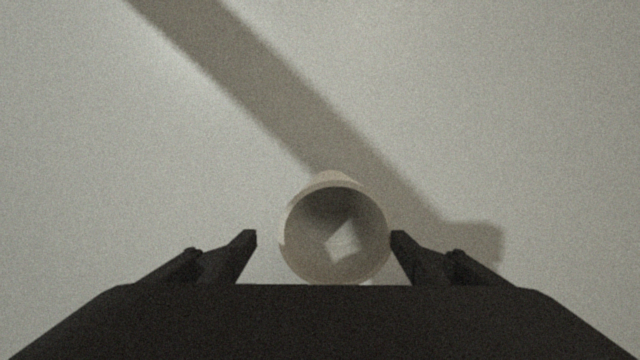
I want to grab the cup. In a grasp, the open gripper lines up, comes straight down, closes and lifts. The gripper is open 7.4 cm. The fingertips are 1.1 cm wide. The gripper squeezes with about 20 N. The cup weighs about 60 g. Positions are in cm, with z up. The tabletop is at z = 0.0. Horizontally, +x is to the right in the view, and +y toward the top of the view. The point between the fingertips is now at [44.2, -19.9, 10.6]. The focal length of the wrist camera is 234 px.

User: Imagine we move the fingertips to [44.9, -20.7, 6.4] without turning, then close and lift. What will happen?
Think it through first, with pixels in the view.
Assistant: Open fingertips: [282, 222] and [383, 223]
Their height above the table: 6.4 cm
Way in: clear.
The fingers overlap it by 3.7 cm from their tips.
Width at the pads: 6.7 cm
Once gripped, the pads press on it about 5° from head-on.
Weight: about 60 g
Center of mass: [332, 208], 0.6 cm horizontally from the middle of where it's gripped
The pads can hold that.
Answer: It's held firmly, and lifts cleanly.

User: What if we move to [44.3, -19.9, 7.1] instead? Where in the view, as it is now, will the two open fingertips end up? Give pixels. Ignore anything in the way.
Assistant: [272, 216] and [378, 216]

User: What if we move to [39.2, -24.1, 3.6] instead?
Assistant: [225, 246] and [309, 246]

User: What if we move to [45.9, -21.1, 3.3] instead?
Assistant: [300, 214] and [386, 214]

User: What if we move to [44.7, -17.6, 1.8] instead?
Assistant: [288, 171] and [370, 171]

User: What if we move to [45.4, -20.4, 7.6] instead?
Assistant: [287, 225] and [396, 226]

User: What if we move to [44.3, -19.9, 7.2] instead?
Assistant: [272, 217] and [379, 217]

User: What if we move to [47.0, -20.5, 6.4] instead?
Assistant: [311, 220] and [412, 221]

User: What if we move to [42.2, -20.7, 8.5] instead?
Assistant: [235, 234] and [349, 234]
